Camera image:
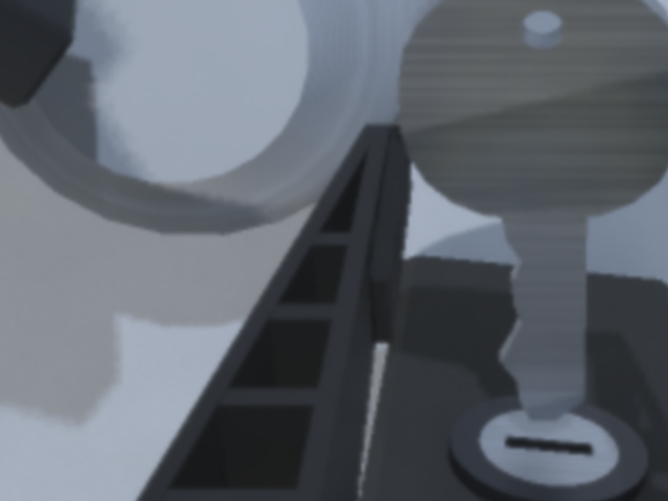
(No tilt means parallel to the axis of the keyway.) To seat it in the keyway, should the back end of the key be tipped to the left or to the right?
right

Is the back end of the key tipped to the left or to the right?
left

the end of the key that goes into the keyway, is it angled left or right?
right

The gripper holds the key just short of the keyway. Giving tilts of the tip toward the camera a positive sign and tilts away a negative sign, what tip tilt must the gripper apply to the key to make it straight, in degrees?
+15°

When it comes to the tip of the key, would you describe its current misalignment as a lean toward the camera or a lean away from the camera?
Away

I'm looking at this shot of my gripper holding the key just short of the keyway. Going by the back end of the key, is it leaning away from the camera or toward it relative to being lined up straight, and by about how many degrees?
Toward the camera, 15°

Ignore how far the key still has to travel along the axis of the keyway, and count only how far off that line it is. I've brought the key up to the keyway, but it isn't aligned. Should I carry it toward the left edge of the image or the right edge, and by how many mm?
The right edge, 1 mm
